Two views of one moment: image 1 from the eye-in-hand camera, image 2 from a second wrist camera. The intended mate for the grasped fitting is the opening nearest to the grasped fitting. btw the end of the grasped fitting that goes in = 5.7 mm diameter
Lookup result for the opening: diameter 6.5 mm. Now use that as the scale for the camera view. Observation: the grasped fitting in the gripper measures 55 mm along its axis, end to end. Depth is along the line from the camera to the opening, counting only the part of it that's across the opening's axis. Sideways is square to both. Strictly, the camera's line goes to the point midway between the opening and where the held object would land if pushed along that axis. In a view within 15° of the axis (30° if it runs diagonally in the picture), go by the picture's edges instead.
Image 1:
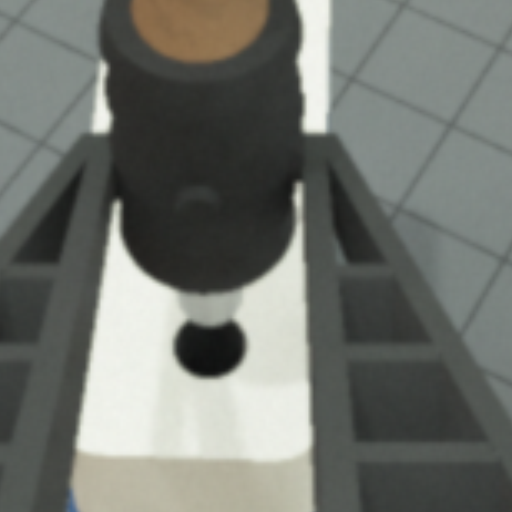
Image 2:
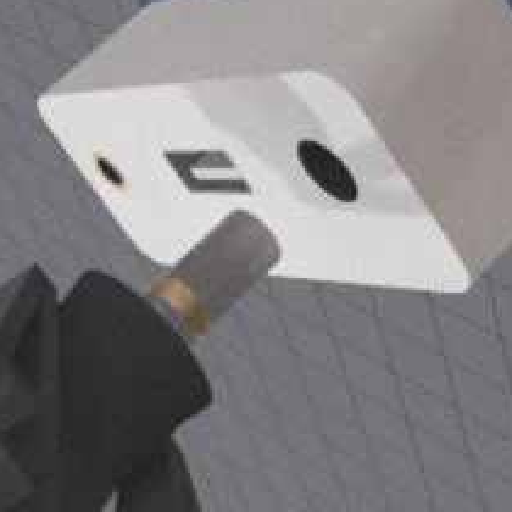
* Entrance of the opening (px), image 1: [210, 345]
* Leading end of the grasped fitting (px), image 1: [210, 297]
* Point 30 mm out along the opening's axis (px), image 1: [201, 159]
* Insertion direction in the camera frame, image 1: [-0.01, 0.64, 0.77]
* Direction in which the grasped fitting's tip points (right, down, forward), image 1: [-0.01, 0.64, 0.77]
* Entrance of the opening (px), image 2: [327, 171]
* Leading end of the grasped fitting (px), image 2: [257, 234]
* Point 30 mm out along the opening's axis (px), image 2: [75, 411]
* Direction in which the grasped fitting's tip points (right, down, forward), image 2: [0.69, -0.63, 0.35]
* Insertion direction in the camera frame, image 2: [0.69, -0.63, 0.35]
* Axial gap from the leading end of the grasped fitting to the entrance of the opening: 8.6 mm
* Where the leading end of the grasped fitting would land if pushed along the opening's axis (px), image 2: [325, 169]
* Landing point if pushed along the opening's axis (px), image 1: [212, 345]
